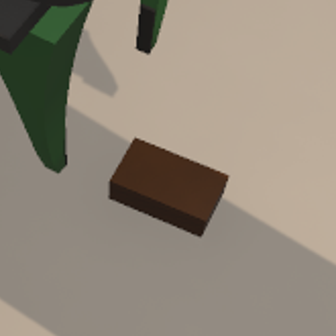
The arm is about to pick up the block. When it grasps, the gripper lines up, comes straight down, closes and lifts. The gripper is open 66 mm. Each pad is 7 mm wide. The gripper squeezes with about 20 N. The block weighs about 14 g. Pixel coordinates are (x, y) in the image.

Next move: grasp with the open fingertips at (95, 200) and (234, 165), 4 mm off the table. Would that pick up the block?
Yes.
